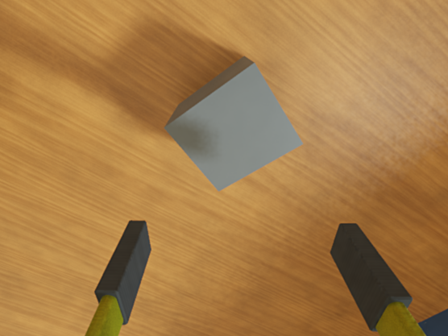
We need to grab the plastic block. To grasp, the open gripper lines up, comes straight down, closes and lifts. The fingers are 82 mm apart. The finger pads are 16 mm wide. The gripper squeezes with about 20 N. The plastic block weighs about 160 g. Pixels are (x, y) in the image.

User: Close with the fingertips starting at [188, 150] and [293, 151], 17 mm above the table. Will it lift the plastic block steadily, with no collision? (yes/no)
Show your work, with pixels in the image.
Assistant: Way in: clear.
The fingers overlap it by 34 mm from their tips.
They meet a corner or a slope.
That's too steep for friction to hold.
Answer: no
